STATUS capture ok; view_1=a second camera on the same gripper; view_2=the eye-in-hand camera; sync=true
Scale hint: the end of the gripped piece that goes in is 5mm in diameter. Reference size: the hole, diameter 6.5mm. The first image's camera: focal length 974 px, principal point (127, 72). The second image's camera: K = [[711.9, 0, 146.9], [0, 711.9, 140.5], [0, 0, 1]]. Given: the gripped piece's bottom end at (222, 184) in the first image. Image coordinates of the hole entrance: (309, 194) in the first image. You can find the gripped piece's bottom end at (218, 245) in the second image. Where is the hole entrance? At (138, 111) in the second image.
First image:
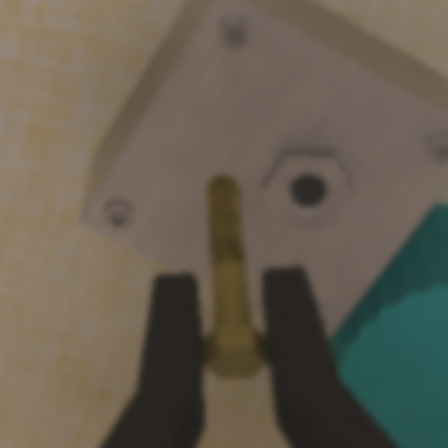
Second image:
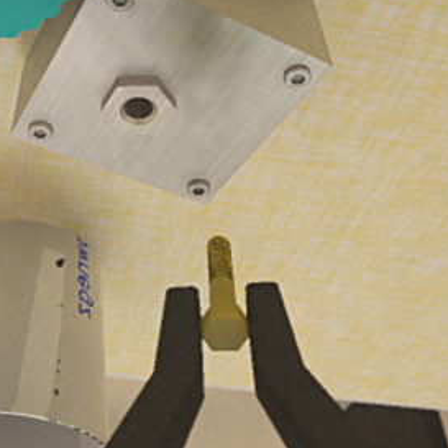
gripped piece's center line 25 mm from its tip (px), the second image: (224, 318)
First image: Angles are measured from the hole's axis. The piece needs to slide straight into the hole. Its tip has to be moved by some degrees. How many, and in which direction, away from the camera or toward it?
23 degrees, away from the camera.
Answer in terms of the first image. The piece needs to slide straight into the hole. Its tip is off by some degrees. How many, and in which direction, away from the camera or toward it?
23 degrees, toward the camera.
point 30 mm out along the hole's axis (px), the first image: (331, 291)
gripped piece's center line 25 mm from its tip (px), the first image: (233, 334)
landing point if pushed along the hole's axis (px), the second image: (210, 157)
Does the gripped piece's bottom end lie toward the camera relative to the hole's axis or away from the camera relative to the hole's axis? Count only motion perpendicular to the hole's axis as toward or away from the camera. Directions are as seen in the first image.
toward
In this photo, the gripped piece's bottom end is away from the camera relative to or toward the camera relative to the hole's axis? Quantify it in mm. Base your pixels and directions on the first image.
toward, 18 mm
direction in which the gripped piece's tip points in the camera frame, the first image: [0.01, -0.69, 0.72]
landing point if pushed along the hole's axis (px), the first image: (218, 114)
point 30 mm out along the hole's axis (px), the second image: (137, 218)
